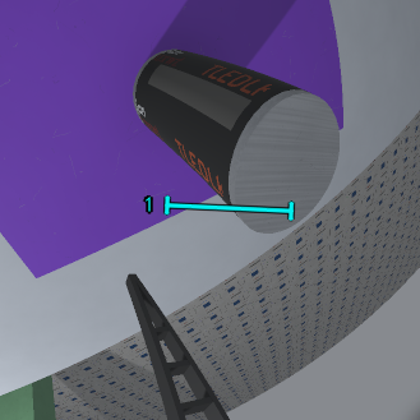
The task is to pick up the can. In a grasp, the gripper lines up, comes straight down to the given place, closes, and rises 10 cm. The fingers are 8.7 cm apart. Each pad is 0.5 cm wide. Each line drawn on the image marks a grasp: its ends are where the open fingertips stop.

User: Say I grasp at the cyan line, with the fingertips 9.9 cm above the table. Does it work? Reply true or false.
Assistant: false
